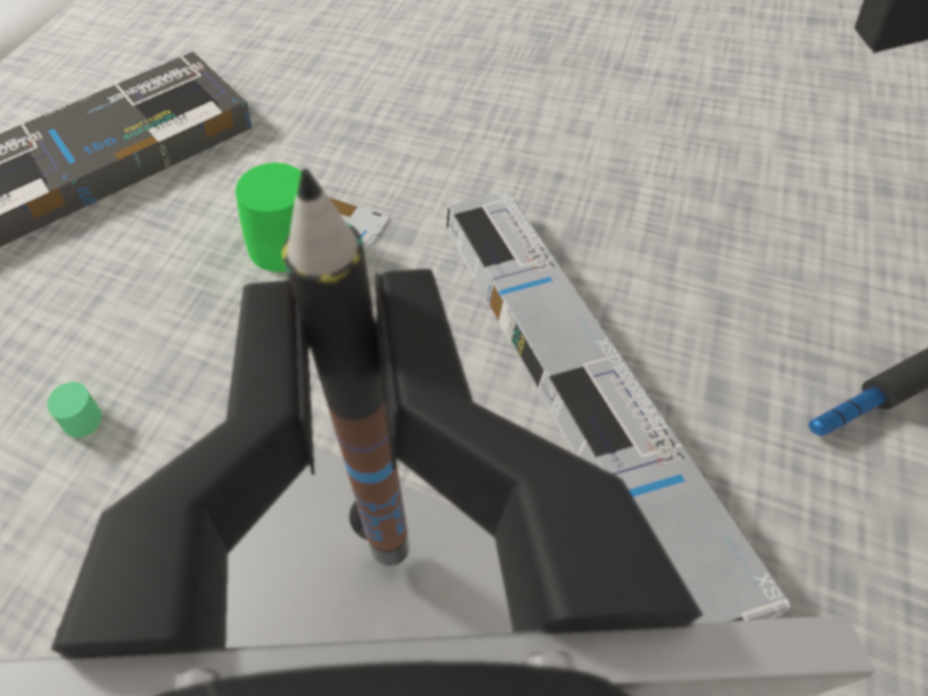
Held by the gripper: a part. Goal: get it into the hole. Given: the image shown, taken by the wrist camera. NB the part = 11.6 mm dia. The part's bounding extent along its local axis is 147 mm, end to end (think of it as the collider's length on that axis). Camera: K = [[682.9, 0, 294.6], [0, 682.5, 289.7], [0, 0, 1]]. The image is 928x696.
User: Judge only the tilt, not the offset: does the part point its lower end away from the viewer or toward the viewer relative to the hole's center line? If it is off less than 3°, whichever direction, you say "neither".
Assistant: neither
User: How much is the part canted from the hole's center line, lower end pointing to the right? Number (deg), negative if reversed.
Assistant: 4
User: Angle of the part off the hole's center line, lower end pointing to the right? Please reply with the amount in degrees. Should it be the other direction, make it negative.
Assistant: 4
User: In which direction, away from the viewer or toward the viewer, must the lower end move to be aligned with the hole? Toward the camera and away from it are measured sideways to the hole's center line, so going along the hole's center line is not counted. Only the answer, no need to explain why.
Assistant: Away
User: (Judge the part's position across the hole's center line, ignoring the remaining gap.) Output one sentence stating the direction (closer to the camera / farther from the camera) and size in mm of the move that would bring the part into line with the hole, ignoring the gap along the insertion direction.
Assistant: Move it 11.6 mm farther from the camera.
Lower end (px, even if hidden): [389, 546]
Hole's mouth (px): [373, 516]
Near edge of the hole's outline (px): [373, 541]
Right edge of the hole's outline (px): [398, 517]
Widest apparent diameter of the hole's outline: 50 px
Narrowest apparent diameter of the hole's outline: 48 px
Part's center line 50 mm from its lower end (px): [374, 478]
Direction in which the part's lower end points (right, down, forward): [0.18, 0.61, 0.77]
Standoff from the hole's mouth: 8.1 mm
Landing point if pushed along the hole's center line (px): [389, 555]
